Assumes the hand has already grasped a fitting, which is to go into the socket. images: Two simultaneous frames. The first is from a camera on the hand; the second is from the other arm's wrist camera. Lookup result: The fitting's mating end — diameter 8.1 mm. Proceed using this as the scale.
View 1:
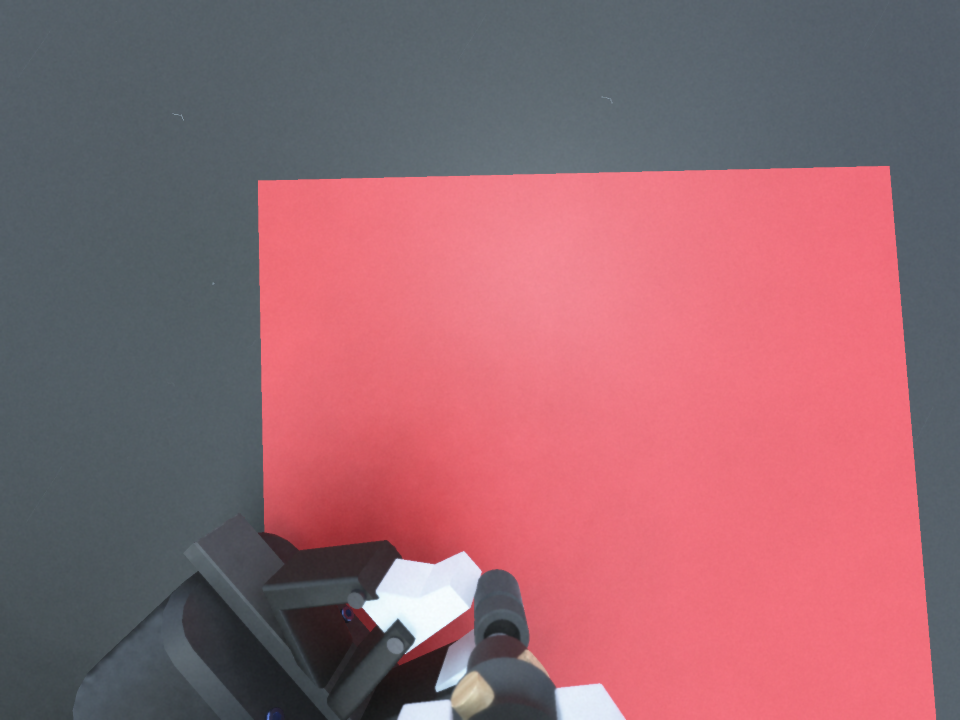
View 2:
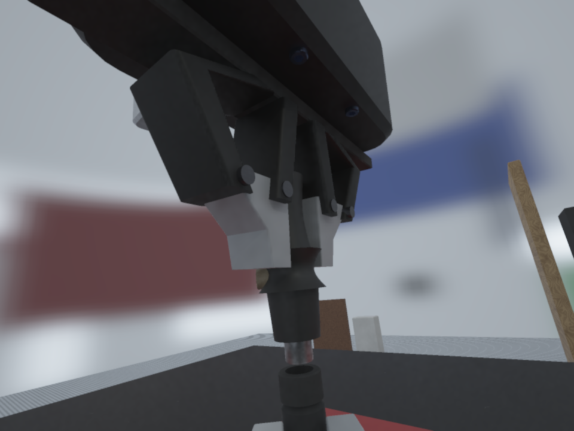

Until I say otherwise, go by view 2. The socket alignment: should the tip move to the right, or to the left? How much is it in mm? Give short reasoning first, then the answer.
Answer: Tip at [299, 360], socket at [299, 369]
Gap along the axis ≈ 2.7 mm
Pushed straight in, it lands at [300, 371]
Its miss has a component of 1.2 px to the right
Scale that way ≈ 3.45 px/mm
Offset = 1.2 / 3.45 = 0.3 mm
Answer: left, 0.3 mm
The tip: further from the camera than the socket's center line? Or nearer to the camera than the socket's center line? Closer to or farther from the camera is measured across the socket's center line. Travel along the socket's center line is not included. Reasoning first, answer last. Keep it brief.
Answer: View 2: tip at [299, 360], socket at [299, 369]
View 1: tip at [498, 651], socket at [502, 638]
Let g be the gap along the axis, d the offset away from view 2's camera, and s the offset to the right in view 2
s ≈ 0.4 mm
In view 2 it looks 2.3 mm out along the axis: 0.97 g + 0.26 d = 2.3
In view 1 it looks -1.0 mm across the axis (right is positive): 0.82 d + 0.58 s = -1.0
Solving: g = 2.8 mm, d = -1.5 mm
Answer: nearer
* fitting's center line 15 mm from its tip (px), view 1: [503, 699]
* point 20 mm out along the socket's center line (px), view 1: [508, 700]
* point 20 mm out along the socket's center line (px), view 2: [292, 298]
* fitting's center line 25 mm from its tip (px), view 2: [290, 272]
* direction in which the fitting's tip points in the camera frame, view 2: [0.10, 0.97, -0.24]
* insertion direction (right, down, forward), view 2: [0.10, 0.97, -0.24]
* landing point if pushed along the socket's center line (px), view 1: [498, 643]
